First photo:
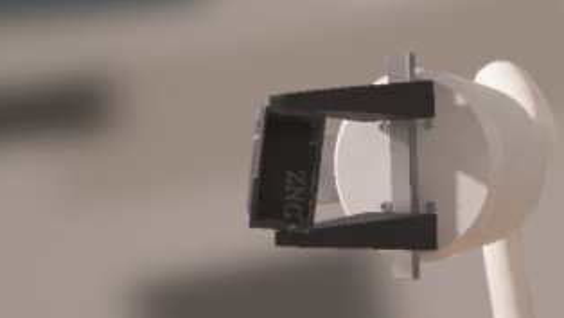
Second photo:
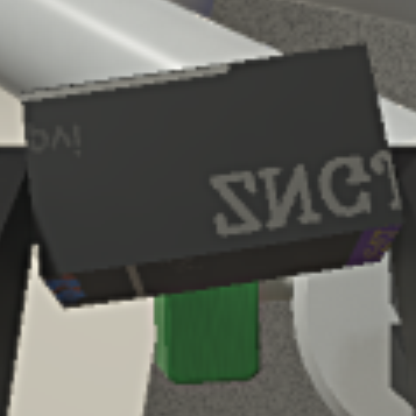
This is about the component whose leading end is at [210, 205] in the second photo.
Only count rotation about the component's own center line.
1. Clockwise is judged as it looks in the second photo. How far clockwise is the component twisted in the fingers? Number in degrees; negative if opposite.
-9
